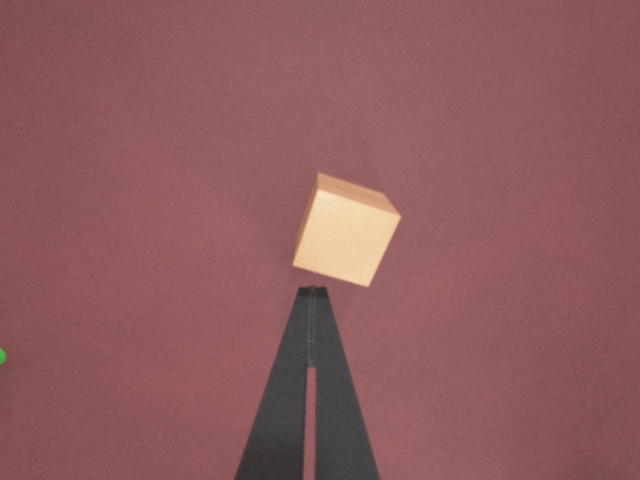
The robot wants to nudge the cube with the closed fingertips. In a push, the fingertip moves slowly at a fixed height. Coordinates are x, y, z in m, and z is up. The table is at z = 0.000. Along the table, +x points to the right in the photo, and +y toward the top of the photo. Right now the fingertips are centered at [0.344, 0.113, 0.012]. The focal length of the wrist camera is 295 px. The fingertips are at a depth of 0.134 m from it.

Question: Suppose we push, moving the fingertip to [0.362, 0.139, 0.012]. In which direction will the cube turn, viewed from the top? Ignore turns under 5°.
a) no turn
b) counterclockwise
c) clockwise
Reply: b

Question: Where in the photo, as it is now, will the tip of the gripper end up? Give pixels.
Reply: [355, 245]
